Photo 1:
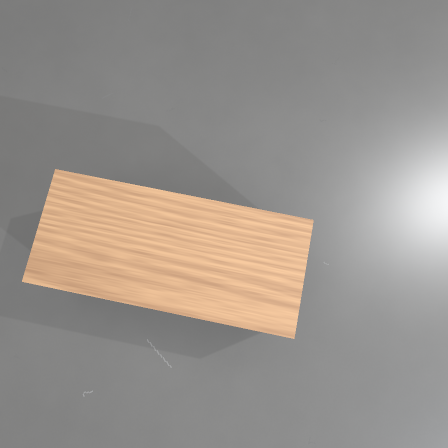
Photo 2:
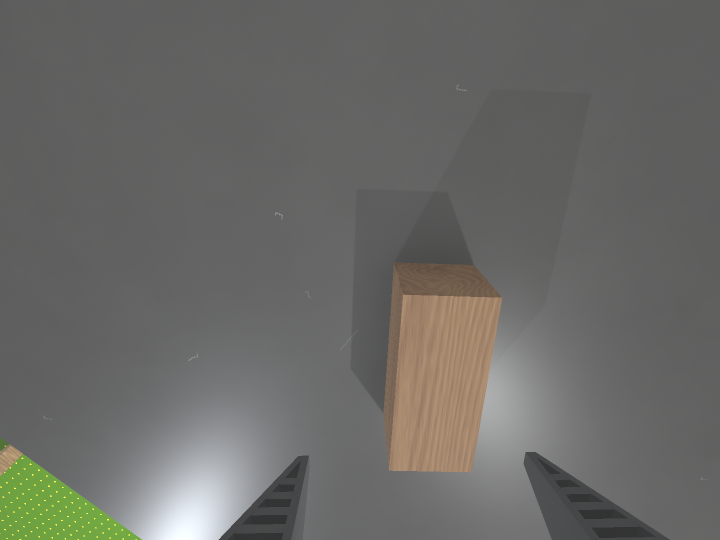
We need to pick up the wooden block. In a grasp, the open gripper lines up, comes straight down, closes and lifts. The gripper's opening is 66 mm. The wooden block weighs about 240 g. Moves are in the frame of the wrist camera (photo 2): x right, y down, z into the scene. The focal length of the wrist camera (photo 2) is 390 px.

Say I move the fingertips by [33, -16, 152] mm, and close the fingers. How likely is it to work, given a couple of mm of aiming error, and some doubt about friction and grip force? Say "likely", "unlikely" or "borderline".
likely

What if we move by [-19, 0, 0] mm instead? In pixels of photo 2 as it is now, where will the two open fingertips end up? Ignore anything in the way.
[247, 461] and [462, 458]

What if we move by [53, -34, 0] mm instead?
[481, 351] and [696, 348]

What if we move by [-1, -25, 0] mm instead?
[305, 379] and [520, 375]

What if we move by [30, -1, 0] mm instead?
[407, 457] and [622, 453]
